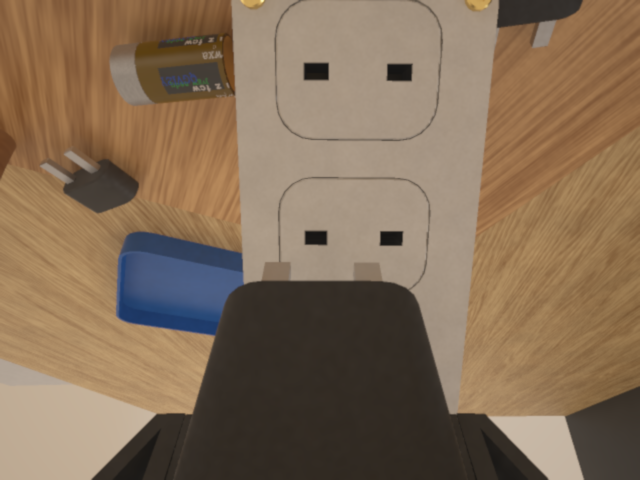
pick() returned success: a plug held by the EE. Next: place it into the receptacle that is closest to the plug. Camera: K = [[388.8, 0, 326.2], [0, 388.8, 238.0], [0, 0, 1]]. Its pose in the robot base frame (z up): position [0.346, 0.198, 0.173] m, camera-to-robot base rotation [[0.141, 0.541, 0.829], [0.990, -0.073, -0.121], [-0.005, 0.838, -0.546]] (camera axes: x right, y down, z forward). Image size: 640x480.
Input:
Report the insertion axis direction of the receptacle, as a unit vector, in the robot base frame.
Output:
[0.68, -0.10, -0.73]

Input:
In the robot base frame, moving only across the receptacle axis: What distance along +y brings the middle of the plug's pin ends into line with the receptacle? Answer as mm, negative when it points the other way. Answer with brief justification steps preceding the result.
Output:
Move right ≈ 9.0 mm, along [0.14, 0.99, -0.01]
Move down in the image ≈ -3.5 mm, along [0.72, -0.10, 0.69]
y: 9.0 × 0.99 + -3.5 × -0.1 = 9.3 mm
Final answer: 9.3

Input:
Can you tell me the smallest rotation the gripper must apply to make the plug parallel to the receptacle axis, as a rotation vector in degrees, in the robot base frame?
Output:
[-3, -22, 0]

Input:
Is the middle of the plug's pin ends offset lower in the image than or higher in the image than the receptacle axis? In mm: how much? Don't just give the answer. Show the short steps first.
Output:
Tip at (322, 267), receptacle at (353, 238)
Gap along the axis ≈ 16.5 mm
Pushed straight in, it lands at (322, 249)
Its miss has a component of 11.8 px down in the image
Scale that way ≈ 3.32 px/mm
Offset = 11.8 / 3.32 = 3.6 mm
Final answer: lower, 3.6 mm

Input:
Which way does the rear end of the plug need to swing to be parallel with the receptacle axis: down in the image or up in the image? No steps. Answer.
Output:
up

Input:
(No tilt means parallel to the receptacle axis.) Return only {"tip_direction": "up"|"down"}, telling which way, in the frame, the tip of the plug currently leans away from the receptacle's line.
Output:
{"tip_direction": "up"}

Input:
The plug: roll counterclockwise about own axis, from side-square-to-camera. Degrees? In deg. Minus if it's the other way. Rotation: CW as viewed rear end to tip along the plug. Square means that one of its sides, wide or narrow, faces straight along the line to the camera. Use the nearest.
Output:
0
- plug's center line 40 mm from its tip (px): (321, 419)
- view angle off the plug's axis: 39 degrees
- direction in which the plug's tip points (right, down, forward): [-0.01, -0.58, 0.82]
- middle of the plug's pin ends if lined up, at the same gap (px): (358, 253)
